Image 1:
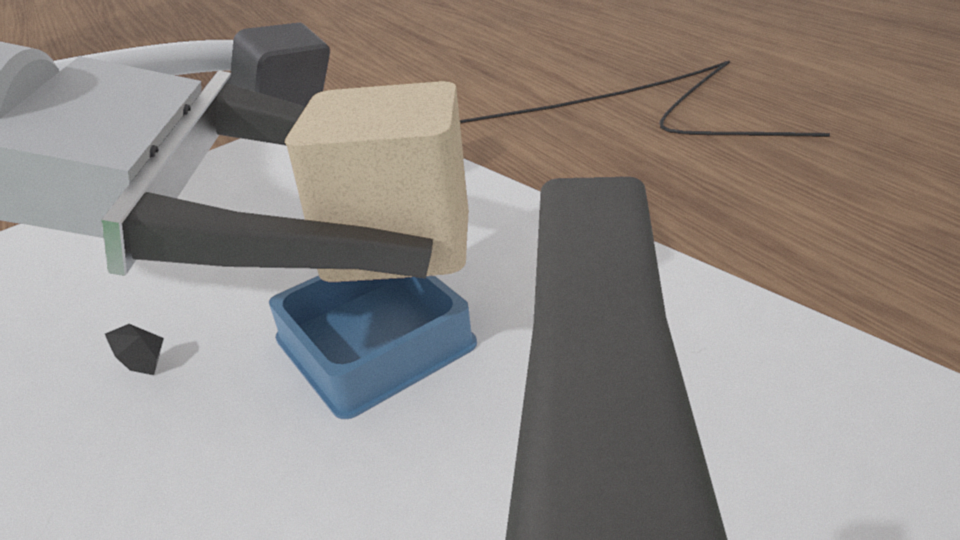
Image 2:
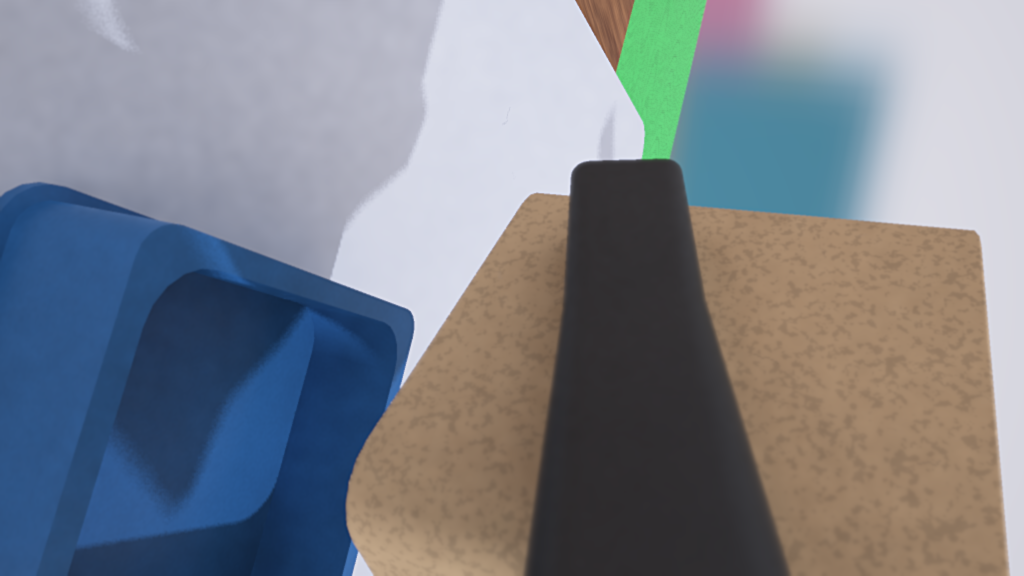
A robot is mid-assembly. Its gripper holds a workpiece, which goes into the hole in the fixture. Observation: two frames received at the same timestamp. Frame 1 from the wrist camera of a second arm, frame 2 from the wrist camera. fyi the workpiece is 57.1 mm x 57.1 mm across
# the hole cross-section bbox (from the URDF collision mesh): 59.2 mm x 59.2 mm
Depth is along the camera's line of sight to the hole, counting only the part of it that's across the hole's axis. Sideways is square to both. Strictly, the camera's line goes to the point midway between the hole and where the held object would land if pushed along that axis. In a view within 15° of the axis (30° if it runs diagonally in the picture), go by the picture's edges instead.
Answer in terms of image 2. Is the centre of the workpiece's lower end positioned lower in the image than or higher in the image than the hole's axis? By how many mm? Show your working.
Leading end at [499, 443], hole at [262, 496]
Gap along the axis ≈ 30.5 mm
Pushed straight in, it lands at [328, 396]
Its miss has a component of 114.9 px toward the top of the picture
Scale that way ≈ 6.78 px/mm
Offset = 114.9 / 6.78 = 16.9 mm
Answer: Higher, 16.9 mm

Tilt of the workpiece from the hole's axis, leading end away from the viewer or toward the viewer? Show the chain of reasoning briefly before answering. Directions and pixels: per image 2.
If it were straight, the workpiece would be seen about 71° from end-on
It's seen about 68° from end-on
Its rear end leans 71 - 68 = 3° toward the viewer, so its leading end points away from the viewer
Answer: Away

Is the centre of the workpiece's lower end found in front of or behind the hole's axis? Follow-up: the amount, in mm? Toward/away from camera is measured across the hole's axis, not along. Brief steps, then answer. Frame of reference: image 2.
Image 2: leading end at [499, 443], hole at [262, 496]
Image 1: leading end at [398, 240], hole at [366, 302]
Let g be the gap along the axis, d the offset away from image 2's camera, and s the offset downward in image 2
s ≈ -16.9 mm
In image 2 it looks 28.2 mm out along the axis: 0.82 g + 0.57 d + 0.05 s = 28.2
In image 1 it looks 22.1 mm out along the axis: 0.8 g - 0.59 d - 0.12 s = 22.1
Solving: g = 30.4 mm, d = 7.2 mm
Answer: Behind, 7.2 mm

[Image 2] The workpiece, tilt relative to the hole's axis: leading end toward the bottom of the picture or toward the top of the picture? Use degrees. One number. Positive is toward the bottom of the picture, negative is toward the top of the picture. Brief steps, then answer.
Leading end at [499, 443]
50 mm back along its center line: [878, 536]
If it were straight, that would be at [873, 547]
The difference has a component of 9.3 px toward the top of the picture
At about 8.53 px/mm, that's 9.3 / 8.53 = 1.1 mm
Its rear end leans asin(1.1 / 50) = 1° that way, so its leading end points toward the bottom of the picture
Answer: 1

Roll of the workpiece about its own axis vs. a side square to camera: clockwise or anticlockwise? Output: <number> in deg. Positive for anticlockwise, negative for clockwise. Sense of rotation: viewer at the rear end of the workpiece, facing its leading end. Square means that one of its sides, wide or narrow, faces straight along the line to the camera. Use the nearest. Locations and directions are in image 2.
-32
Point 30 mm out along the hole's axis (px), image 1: [353, 245]
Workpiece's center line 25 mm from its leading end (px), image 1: [388, 184]
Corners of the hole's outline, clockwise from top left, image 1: [275, 299], [390, 247], [461, 305], [336, 370]
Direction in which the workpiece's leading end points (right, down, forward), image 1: [0.08, 0.84, 0.54]
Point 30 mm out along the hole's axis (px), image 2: [443, 559]
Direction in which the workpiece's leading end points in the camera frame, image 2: [-0.91, -0.13, 0.40]
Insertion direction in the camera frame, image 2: [-0.92, -0.17, 0.35]
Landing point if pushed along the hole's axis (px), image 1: [408, 298]
